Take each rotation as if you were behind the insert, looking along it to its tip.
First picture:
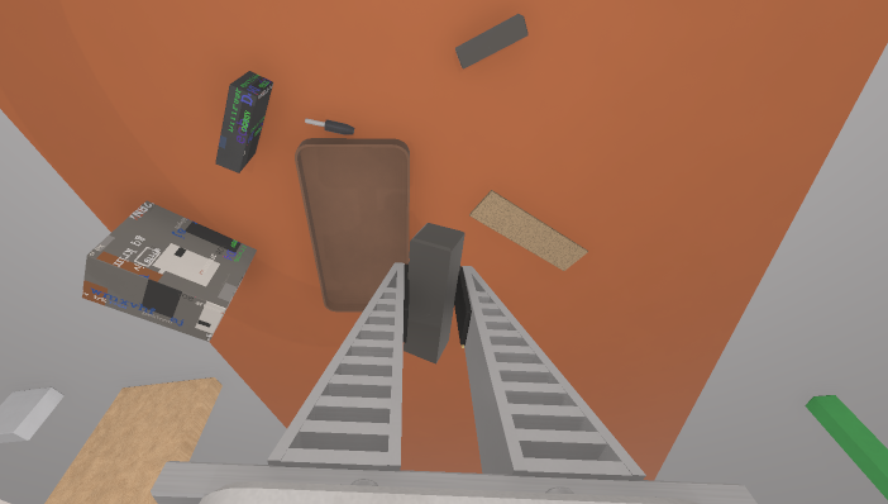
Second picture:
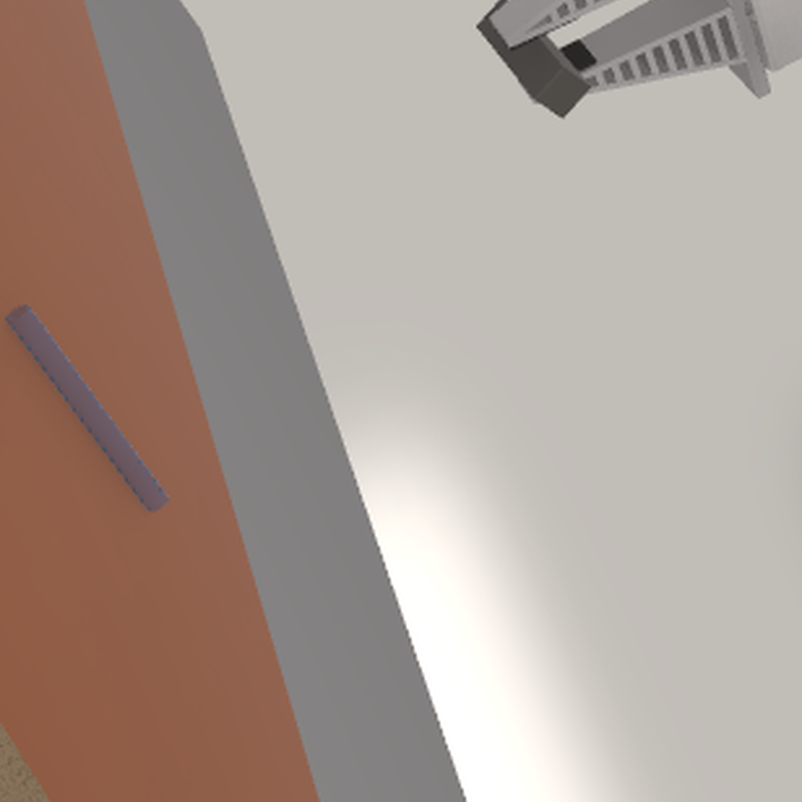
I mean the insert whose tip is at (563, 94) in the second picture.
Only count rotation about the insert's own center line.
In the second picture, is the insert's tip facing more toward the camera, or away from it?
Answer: toward
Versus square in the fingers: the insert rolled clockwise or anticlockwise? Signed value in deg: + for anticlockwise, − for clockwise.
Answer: -25.3
